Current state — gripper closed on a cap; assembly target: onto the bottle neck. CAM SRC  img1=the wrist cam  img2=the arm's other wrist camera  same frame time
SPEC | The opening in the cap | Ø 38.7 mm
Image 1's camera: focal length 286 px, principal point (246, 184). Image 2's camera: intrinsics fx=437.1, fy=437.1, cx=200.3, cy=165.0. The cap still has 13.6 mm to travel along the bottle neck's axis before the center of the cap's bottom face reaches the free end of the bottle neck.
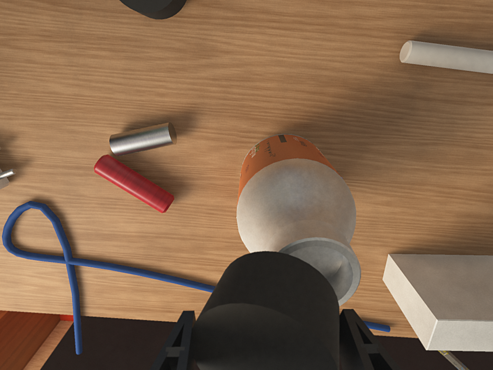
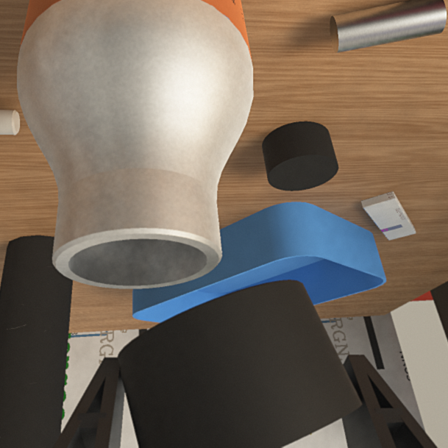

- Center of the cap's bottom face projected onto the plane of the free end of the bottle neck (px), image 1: (273, 276)
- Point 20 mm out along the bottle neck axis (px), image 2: (139, 359)
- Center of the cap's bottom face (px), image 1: (276, 301)
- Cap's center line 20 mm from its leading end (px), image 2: (249, 423)
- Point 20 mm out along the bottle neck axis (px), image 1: (325, 320)

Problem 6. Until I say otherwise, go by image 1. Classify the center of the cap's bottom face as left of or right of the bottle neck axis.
Left
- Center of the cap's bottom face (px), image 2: (213, 323)
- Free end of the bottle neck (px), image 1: (313, 279)
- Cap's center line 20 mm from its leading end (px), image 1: (262, 351)

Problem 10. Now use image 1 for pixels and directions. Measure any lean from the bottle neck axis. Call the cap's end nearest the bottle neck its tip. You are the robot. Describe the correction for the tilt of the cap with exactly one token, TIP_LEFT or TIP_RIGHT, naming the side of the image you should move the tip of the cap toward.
TIP_LEFT

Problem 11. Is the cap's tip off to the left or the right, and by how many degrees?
The right, 16°
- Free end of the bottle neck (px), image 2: (139, 265)

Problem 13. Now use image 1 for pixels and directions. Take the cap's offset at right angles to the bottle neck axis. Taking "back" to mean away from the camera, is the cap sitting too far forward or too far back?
too far forward

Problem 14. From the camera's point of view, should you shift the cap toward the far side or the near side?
The far side
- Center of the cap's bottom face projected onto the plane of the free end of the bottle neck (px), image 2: (208, 262)
